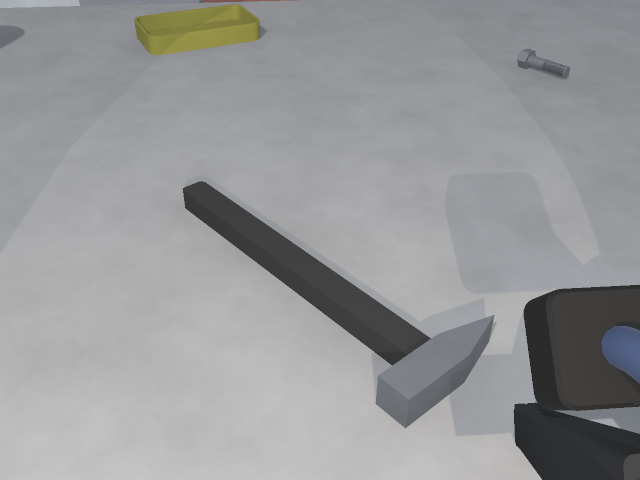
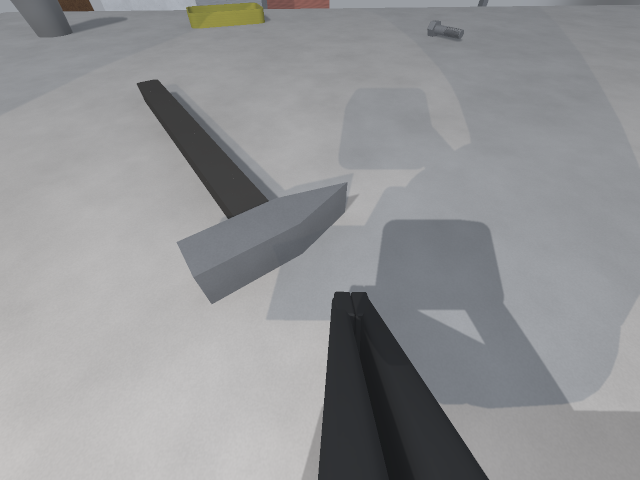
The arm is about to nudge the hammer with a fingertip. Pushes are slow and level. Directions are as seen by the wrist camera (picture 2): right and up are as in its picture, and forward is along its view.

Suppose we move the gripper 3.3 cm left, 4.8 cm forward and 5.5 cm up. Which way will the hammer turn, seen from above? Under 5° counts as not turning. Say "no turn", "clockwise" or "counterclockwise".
counterclockwise
